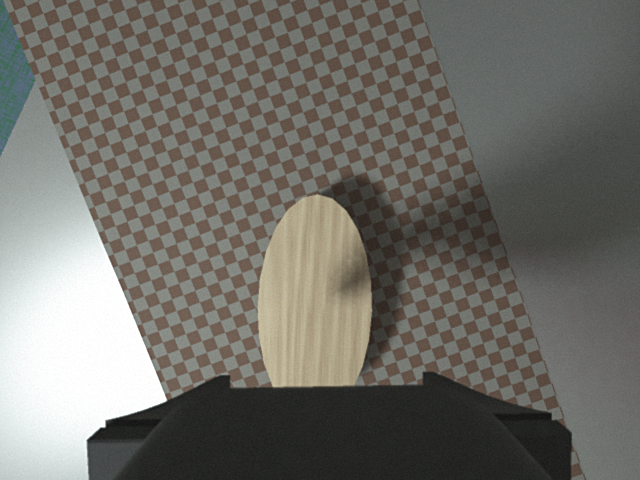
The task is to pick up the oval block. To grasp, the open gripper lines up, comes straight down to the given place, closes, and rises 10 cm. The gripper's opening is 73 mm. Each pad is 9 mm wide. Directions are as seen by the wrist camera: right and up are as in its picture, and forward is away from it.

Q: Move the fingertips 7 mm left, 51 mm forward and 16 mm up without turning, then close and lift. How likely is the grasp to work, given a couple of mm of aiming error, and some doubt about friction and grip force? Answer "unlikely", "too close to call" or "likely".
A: unlikely

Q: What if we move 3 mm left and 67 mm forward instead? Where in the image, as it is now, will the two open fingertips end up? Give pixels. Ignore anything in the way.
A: [256, 334] and [381, 332]

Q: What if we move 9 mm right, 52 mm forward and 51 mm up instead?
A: [272, 249] and [408, 246]
